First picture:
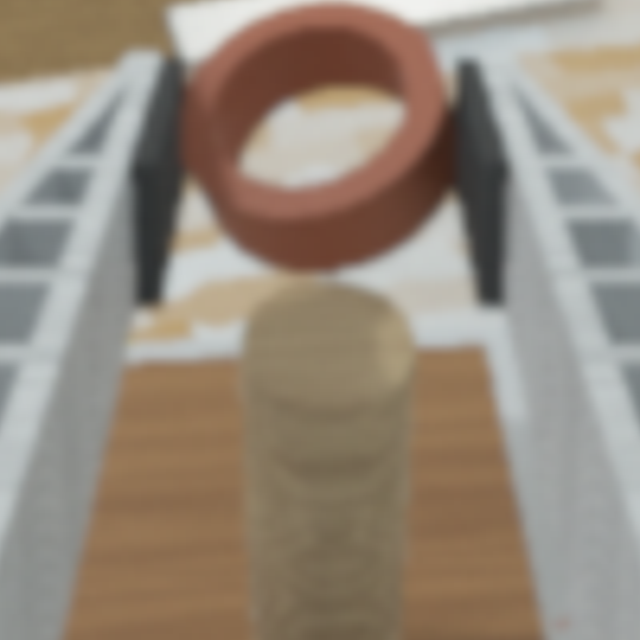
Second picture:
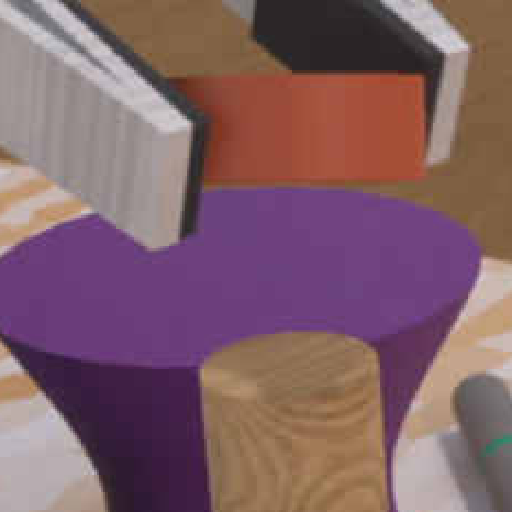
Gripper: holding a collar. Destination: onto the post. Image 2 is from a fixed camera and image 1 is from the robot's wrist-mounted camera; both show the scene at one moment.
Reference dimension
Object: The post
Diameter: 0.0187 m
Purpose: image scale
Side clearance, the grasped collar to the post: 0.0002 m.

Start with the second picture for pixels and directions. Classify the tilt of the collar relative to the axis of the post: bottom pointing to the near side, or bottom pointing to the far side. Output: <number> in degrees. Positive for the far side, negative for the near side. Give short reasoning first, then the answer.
If it were straight, the collar would be seen about 71° from end-on
It's seen about 89° from end-on
Its back end leans 89 - 71 = 18° to the far side, so its bottom points to the near side
Final answer: -18

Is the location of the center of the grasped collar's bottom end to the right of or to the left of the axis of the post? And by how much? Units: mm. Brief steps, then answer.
Bottom at [294, 182], post at [288, 365]
Gap along the axis ≈ 21.2 mm
Pushed straight on, it lands at [309, 376]
Its miss has a component of 19.4 px right
Scale that way ≈ 9.63 px/mm
Offset = 19.4 / 9.63 = 2.0 mm
Final answer: right, 2.0 mm

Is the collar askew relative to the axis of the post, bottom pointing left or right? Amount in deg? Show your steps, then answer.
Bottom at [294, 182]
10 mm back along its center line: [292, 81]
If it were straight, that would be at [287, 86]
The difference has a component of 5.8 px right
At about 10.08 px/mm, that's 5.8 / 10.08 = 0.6 mm
Its back end leans asin(0.6 / 10) = 3° that way, so its bottom points left
Final answer: left, 3 deg

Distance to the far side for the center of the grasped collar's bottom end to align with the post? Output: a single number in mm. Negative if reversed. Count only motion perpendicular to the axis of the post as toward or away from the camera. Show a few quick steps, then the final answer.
The second picture: bottom at [294, 182], post at [288, 365]
The first picture: bottom at [332, 164], post at [327, 341]
Let g be the gap along the axis, d the offset away from the second picture's camera, and s the offset to the right in the second picture
s ≈ 2.0 mm
In the second picture it looks 18.2 mm out along the axis: 0.92 g + 0.38 d = 18.2
In the first picture it looks 17.5 mm out along the axis: 0.68 g - 0.6 d + 0.42 s = 17.5
Solving: g = 21.3 mm, d = -3.6 mm
Final answer: 3.6

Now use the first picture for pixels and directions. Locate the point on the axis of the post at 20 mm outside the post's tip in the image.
[328, 201]

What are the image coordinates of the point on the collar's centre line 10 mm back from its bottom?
[309, 104]

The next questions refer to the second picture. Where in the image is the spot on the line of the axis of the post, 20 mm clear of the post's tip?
[274, 183]

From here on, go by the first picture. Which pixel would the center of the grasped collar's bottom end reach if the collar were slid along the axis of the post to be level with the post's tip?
[331, 313]
